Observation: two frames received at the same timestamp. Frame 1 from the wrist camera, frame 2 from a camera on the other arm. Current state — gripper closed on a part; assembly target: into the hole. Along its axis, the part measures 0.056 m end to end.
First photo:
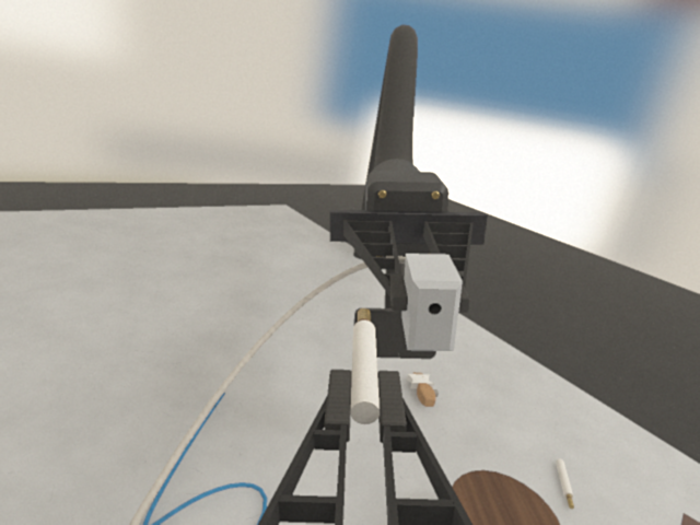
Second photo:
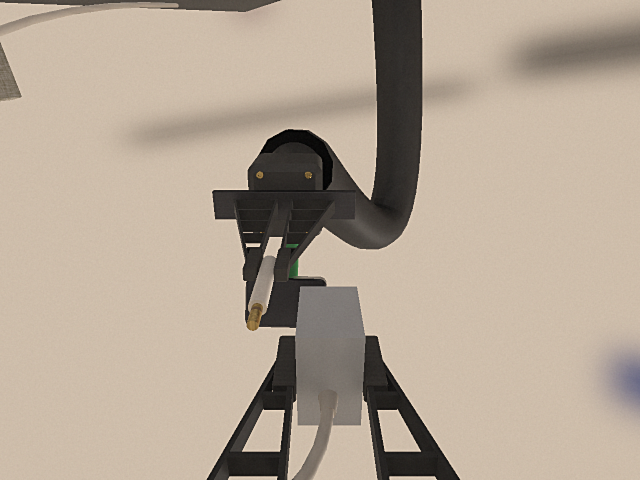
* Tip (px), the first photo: (363, 313)
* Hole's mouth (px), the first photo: (434, 308)
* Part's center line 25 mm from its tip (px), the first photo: (364, 349)
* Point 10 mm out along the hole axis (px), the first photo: (439, 321)
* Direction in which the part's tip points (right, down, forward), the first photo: [0.02, -0.38, 0.92]
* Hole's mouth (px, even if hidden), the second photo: (326, 333)
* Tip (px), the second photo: (252, 325)
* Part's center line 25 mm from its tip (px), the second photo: (261, 292)
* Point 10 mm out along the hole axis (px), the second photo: (326, 318)
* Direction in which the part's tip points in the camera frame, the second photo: [0.00, 0.39, -0.92]
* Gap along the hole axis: 6 mm
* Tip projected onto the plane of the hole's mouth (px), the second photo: (250, 334)
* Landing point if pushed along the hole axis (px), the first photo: (363, 306)
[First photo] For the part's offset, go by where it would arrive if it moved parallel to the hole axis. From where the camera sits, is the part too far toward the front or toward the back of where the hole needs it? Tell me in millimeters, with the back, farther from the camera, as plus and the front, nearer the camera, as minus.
-6 mm
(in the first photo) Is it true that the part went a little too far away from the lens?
No
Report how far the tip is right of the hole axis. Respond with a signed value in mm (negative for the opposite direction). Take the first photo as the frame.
-28
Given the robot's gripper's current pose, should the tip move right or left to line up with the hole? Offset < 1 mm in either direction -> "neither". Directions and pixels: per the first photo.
Right
